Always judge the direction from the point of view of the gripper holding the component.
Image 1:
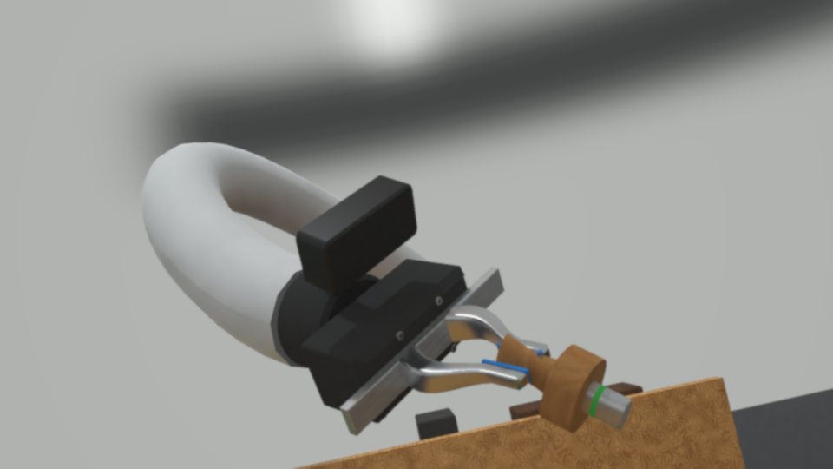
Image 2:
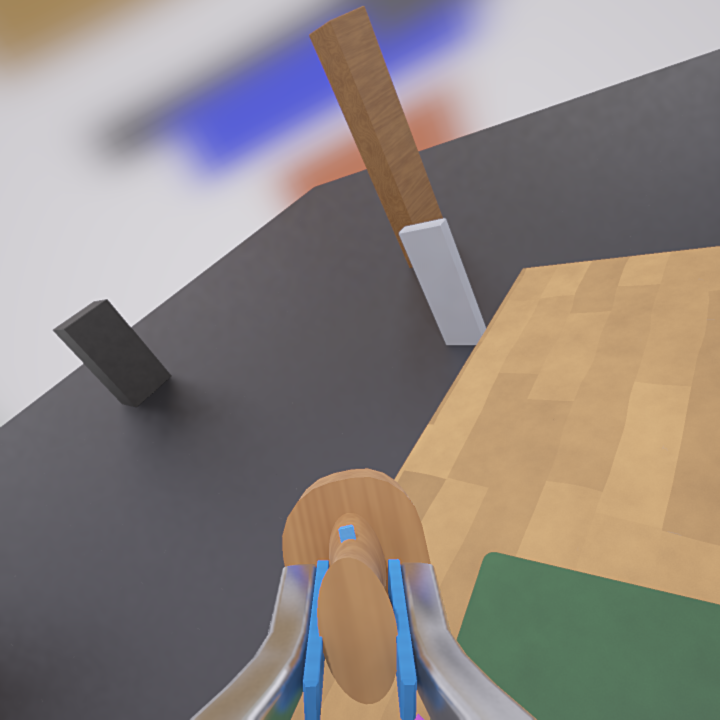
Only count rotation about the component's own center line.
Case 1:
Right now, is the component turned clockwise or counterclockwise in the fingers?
counterclockwise
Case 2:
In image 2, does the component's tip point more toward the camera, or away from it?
away
